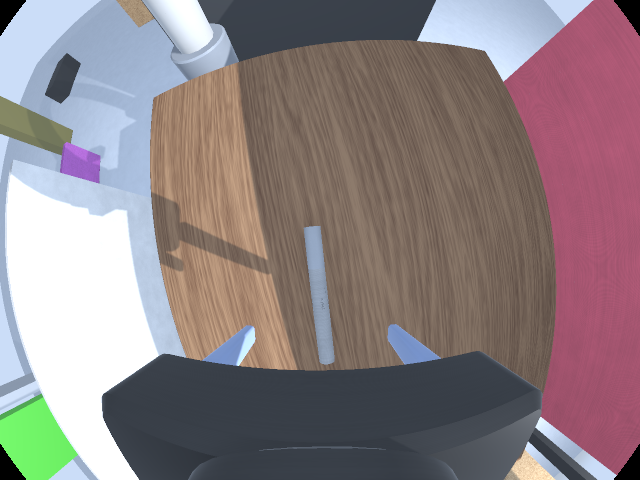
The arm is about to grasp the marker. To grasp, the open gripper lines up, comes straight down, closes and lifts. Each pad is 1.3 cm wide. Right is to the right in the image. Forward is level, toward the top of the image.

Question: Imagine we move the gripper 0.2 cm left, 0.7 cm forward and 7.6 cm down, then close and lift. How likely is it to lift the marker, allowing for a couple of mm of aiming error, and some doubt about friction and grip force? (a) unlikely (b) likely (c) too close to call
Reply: c

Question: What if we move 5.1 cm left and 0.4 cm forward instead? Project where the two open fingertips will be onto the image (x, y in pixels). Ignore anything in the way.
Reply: [190, 321] and [313, 329]

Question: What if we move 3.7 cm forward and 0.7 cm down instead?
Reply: [255, 280] and [387, 279]

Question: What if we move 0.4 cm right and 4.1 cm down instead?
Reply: [272, 316] and [379, 315]

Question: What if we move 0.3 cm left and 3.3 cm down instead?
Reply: [261, 319] and [373, 318]

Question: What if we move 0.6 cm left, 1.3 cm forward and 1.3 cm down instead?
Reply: [251, 310] and [376, 310]

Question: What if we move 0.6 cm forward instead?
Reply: [254, 325] and [388, 324]

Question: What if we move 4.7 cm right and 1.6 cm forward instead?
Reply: [324, 314] and [449, 305]

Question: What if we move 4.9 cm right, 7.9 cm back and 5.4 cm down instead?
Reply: [324, 386] and [412, 379]
